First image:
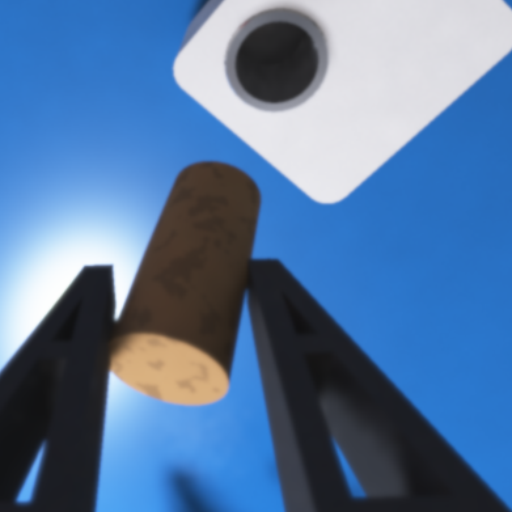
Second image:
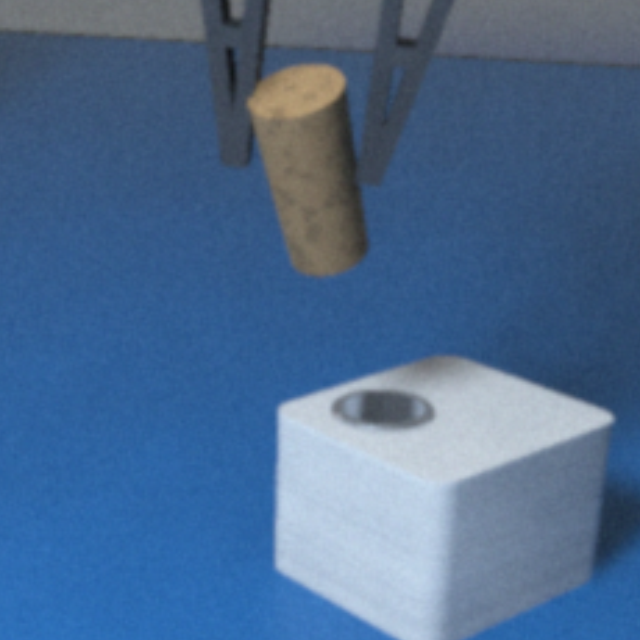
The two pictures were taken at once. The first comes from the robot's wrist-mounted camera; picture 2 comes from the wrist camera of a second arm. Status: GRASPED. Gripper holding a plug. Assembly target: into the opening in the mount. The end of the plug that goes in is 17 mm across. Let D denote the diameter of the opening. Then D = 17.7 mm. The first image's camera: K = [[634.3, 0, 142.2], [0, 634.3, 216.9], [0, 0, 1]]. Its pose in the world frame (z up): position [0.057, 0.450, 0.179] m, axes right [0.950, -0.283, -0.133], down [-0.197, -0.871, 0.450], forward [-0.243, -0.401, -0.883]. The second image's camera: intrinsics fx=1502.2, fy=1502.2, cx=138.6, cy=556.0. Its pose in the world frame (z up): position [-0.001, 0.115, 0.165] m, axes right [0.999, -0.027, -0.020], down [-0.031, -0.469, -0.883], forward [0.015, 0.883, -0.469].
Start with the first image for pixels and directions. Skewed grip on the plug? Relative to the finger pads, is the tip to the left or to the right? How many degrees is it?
Right, 15.6°

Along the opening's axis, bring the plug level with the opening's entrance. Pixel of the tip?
(221, 124)

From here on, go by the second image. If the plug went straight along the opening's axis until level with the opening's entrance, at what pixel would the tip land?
(322, 428)

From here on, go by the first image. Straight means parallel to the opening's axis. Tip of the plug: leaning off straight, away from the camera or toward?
Toward

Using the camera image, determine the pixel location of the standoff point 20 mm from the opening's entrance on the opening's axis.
(282, 88)

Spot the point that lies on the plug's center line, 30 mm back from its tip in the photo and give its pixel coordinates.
(174, 337)

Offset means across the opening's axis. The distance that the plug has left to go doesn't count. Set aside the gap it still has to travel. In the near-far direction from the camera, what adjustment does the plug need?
Move it nearer the camera.

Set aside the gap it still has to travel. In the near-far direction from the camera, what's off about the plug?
It's too far from the camera.

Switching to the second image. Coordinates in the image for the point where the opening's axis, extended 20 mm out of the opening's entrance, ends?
(388, 319)

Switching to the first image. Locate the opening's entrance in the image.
(276, 63)

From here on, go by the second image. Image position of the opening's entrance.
(383, 407)

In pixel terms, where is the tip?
(329, 252)

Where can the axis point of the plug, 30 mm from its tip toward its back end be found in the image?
(301, 119)

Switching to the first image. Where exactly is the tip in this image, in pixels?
(216, 194)

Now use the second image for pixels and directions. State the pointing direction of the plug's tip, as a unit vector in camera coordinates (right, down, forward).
[0.26, 0.68, 0.69]

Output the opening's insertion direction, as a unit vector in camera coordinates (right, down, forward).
[0.02, 0.88, 0.47]

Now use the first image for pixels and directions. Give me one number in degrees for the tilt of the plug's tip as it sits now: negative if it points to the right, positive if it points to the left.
-11.4°

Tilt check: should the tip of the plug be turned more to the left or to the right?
left

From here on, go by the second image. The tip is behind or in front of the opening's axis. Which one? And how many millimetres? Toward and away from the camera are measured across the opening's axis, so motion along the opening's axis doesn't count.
In front, 13.0 mm

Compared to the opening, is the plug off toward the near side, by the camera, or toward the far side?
Toward the near side, 13.0 mm.
